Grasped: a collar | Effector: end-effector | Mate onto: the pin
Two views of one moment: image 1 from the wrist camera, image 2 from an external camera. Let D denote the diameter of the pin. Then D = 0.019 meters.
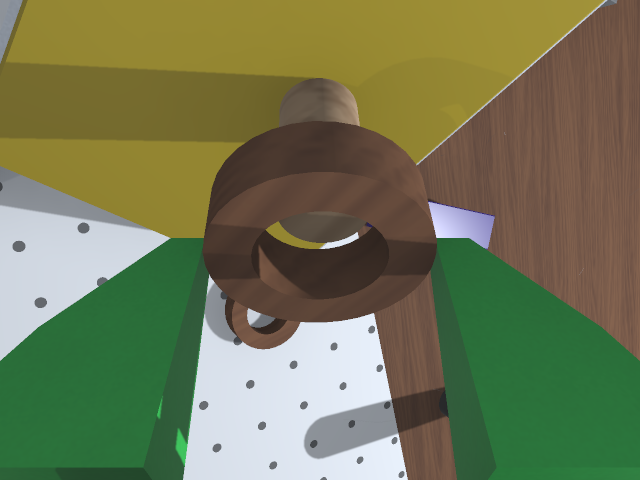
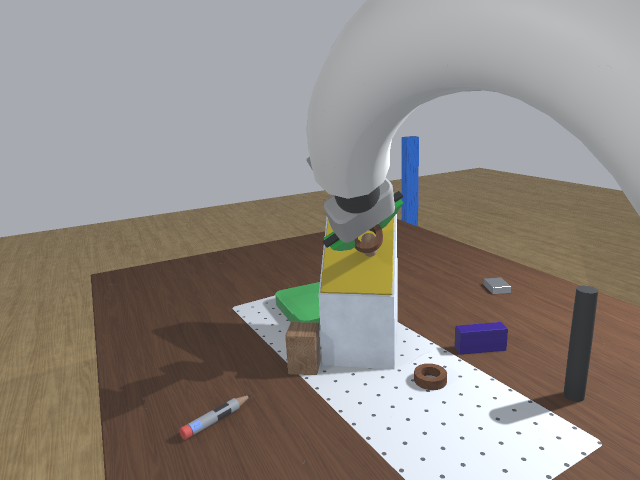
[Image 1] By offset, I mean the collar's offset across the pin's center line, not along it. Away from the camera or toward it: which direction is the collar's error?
Toward the camera.

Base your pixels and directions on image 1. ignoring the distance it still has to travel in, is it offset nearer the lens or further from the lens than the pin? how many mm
nearer the lens, 1.3 mm

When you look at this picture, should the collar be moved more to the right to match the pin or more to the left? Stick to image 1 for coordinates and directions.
right

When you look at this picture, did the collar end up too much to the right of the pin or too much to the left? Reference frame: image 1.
left
